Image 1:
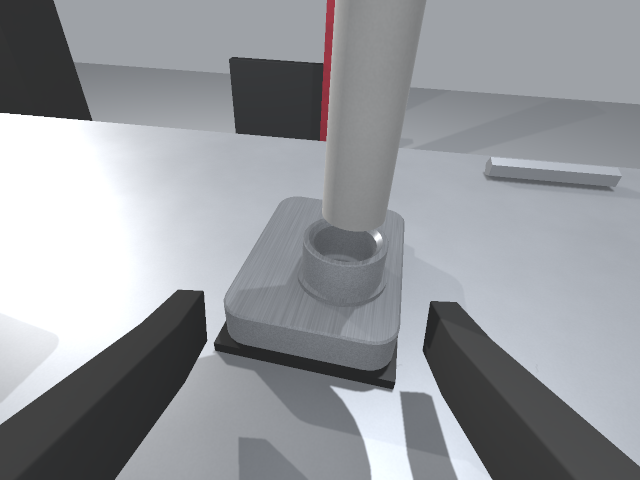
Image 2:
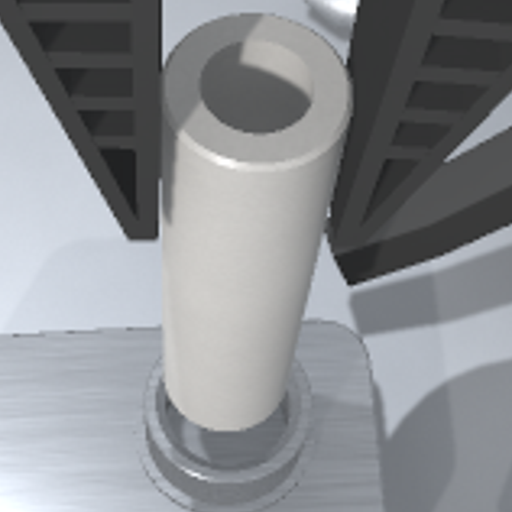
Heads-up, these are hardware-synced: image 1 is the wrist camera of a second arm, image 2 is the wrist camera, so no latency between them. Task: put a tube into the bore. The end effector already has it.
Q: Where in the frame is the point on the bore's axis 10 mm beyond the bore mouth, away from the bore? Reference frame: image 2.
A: (231, 382)

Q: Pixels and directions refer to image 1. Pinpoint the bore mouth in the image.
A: (345, 238)

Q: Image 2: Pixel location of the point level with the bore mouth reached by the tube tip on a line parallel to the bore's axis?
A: (223, 393)

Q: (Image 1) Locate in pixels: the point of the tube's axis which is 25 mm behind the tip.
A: (362, 144)

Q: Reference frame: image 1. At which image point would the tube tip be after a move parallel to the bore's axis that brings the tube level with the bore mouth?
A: (350, 237)

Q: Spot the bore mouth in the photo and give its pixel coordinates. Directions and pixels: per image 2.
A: (228, 401)

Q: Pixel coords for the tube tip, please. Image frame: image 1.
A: (353, 213)

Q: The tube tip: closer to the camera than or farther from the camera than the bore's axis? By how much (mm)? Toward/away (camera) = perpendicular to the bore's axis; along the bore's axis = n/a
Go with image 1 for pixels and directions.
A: 0.7 mm farther

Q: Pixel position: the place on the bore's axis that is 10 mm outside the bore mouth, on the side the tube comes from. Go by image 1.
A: (348, 215)

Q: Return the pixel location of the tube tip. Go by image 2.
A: (226, 372)

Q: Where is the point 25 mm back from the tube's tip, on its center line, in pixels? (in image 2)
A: (232, 315)

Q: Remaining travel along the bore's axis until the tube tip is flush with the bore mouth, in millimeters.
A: 10.6 mm

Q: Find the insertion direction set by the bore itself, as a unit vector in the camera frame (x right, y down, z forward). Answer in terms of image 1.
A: [-0.04, 0.80, 0.61]

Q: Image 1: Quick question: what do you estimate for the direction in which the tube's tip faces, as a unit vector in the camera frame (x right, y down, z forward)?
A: [-0.04, 0.80, 0.61]

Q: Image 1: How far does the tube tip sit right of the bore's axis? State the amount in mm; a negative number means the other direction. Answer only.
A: 1.8

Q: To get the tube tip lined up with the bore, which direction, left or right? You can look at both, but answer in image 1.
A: Left

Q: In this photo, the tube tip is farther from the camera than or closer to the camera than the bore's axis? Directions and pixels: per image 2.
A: Farther

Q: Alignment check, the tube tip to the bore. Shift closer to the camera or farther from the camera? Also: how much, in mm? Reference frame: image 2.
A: 1.6 mm closer
